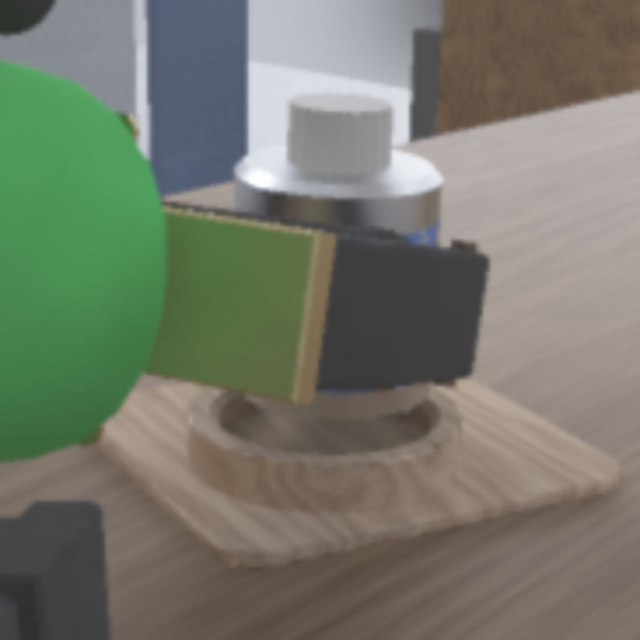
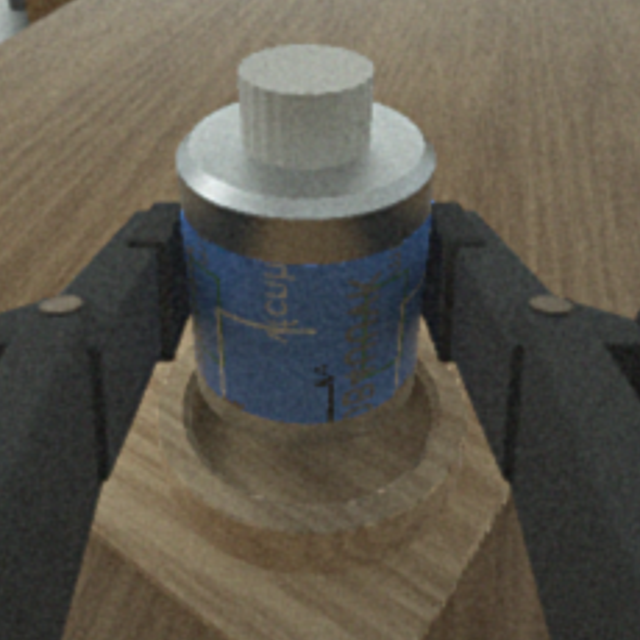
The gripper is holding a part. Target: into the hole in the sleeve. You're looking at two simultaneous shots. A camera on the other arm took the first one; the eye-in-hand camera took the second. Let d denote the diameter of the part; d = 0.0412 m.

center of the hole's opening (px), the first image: (326, 410)
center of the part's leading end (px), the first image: (332, 392)
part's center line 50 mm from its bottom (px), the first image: (339, 156)
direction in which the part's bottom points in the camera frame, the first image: [-0.06, 0.91, 0.40]
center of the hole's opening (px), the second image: (311, 397)
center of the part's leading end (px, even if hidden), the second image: (306, 368)
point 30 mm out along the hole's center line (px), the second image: (311, 266)
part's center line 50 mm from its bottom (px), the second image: (306, 131)
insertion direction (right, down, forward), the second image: [0.00, 0.86, 0.51]
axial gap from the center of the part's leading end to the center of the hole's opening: 2.3 mm
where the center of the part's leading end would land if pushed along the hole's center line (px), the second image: (306, 377)
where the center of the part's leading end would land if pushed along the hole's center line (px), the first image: (332, 402)
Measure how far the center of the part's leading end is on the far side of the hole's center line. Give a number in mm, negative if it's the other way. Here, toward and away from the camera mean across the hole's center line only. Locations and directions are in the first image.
5.2
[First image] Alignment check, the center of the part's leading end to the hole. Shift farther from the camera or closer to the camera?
closer
